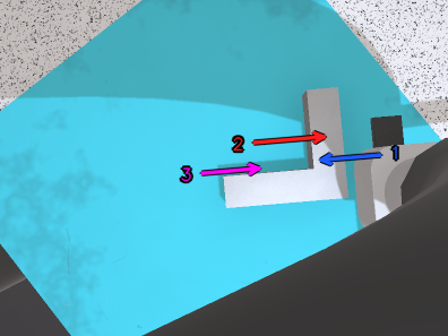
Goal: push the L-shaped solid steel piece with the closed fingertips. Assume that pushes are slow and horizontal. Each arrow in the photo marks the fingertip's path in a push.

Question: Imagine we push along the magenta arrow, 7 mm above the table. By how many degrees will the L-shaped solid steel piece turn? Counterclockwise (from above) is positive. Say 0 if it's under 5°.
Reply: 0
